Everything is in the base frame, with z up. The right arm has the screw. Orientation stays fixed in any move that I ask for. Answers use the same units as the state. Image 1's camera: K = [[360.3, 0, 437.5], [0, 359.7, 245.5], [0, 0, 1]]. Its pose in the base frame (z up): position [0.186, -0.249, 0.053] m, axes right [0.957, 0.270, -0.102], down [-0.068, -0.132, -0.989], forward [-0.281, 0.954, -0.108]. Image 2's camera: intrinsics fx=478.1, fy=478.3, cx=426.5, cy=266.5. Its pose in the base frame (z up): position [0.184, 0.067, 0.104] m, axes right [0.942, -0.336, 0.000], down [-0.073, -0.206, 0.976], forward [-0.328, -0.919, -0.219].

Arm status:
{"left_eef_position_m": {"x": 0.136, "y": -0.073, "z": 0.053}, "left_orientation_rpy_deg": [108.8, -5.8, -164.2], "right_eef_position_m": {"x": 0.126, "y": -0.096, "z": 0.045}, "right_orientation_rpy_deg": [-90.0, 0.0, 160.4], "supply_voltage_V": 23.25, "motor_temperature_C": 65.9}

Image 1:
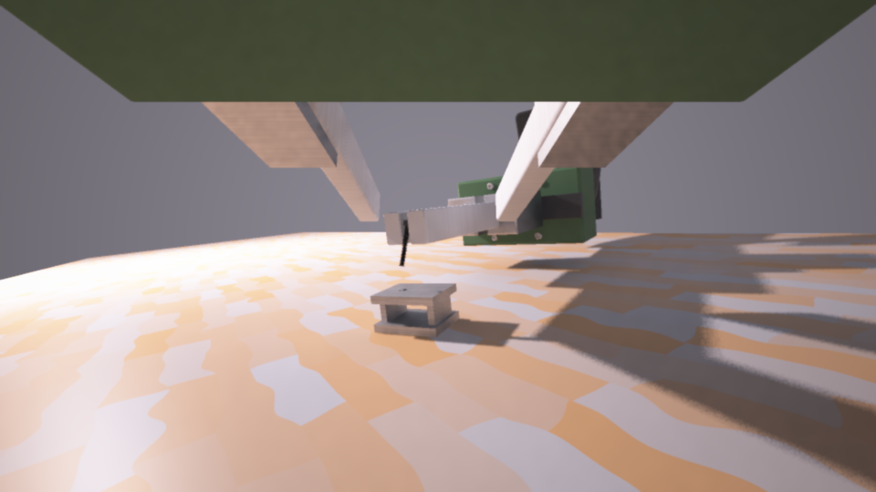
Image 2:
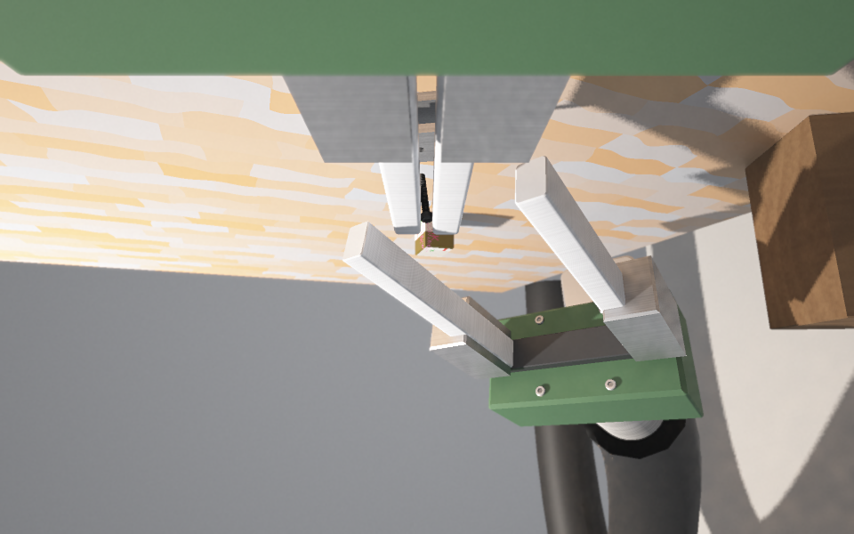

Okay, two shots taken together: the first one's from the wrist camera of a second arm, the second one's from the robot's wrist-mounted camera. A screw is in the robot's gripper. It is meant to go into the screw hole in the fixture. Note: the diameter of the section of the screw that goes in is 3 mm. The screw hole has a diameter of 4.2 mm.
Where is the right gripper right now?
{"x": 0.126, "y": -0.096, "z": 0.045}

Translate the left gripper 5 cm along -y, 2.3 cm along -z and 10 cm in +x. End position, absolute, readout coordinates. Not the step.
{"x": 0.236, "y": -0.123, "z": 0.030}
